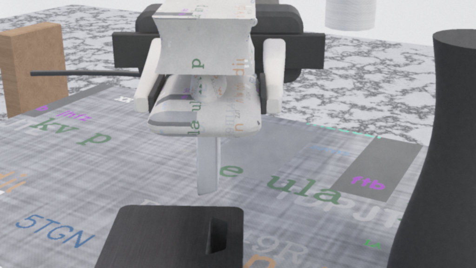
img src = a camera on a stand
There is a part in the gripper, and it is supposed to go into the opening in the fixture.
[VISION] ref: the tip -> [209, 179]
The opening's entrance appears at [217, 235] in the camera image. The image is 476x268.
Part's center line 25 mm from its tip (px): [209, 123]
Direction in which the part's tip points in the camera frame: [-0.01, 0.93, 0.37]
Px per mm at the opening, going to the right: 2.3
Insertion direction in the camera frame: [-0.01, 0.93, 0.37]
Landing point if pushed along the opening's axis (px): [210, 235]
